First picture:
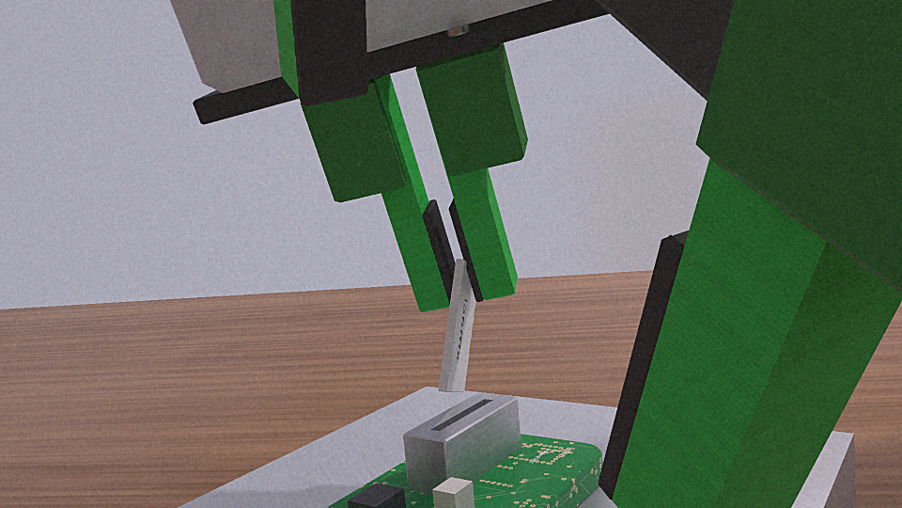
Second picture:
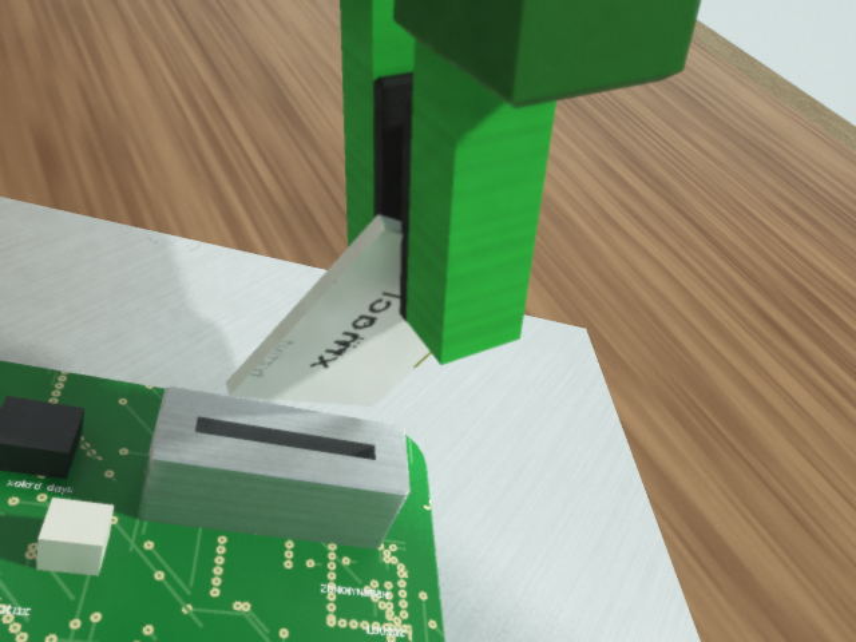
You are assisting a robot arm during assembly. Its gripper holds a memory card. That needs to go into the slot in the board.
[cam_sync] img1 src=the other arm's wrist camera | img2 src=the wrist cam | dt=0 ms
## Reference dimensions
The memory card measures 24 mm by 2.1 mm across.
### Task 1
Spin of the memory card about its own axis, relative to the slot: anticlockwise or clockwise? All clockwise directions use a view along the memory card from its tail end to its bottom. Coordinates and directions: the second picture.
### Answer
Anticlockwise
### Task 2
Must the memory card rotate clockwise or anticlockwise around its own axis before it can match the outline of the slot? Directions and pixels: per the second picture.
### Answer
Clockwise
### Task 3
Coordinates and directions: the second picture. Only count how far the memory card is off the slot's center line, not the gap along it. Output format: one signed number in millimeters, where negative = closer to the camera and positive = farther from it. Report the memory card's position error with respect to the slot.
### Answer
3.4
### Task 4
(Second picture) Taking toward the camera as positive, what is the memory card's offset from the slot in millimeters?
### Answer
-3.4 mm
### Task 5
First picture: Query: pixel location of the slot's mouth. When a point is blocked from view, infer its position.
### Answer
(463, 414)
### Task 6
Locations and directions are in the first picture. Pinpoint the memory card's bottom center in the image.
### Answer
(451, 391)
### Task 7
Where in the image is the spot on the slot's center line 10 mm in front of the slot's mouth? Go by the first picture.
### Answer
(459, 375)
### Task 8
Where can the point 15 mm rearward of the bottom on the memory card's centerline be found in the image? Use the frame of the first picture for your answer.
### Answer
(459, 332)
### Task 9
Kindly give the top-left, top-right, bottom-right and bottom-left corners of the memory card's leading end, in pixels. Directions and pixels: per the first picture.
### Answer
(438, 391), (456, 391), (464, 392), (446, 392)
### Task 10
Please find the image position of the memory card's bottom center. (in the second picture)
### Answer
(304, 396)
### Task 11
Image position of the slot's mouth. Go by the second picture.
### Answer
(288, 438)
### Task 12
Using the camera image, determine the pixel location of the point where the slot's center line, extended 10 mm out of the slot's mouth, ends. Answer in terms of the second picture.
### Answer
(306, 389)
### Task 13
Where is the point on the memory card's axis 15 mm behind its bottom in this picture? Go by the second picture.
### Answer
(370, 331)
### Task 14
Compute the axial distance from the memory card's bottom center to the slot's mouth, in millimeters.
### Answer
5.2
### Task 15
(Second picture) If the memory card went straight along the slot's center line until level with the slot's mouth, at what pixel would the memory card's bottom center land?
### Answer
(295, 421)
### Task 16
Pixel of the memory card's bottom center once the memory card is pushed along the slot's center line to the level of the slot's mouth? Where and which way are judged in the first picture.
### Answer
(453, 411)
